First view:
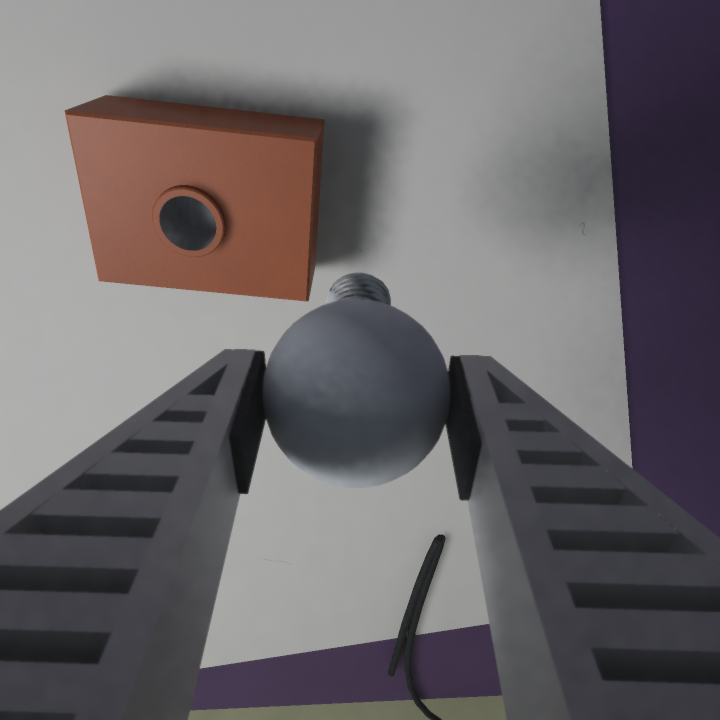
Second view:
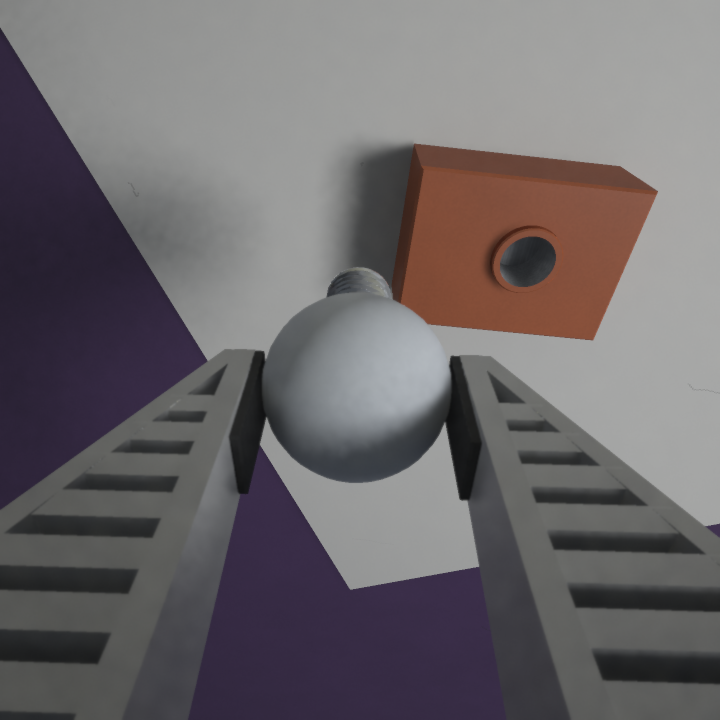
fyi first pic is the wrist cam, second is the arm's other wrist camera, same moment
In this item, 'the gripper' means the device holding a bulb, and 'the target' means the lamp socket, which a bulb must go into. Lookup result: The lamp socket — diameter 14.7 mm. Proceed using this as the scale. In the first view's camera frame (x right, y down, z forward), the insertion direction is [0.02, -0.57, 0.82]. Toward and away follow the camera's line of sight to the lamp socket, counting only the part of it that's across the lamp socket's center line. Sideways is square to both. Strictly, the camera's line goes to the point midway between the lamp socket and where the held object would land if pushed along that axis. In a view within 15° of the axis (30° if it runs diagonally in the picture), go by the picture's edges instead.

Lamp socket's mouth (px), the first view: (187, 224)
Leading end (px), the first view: (358, 300)
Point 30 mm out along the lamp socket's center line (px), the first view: (147, 275)
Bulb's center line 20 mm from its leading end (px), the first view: (357, 352)
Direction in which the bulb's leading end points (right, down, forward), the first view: [0.02, -0.57, 0.82]
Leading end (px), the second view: (358, 295)
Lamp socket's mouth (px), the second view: (527, 262)
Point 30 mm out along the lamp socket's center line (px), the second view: (562, 319)
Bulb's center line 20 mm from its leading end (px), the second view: (357, 346)
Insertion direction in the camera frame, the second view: [0.02, -0.57, 0.82]
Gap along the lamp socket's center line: 29.9 mm
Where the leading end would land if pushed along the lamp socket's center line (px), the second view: (360, 241)
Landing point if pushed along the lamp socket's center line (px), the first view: (360, 245)
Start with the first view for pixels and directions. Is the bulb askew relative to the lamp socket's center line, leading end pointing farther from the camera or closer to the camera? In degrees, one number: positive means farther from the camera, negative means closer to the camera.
0
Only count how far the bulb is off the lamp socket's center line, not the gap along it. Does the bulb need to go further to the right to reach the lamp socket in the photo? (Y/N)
N
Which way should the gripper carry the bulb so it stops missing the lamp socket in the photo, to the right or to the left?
It should carry it to the left.
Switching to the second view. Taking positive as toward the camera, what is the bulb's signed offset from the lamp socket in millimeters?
+21.4 mm
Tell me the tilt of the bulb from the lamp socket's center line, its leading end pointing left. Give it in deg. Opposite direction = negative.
0
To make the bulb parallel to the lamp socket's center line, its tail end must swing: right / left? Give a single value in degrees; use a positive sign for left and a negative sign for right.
0
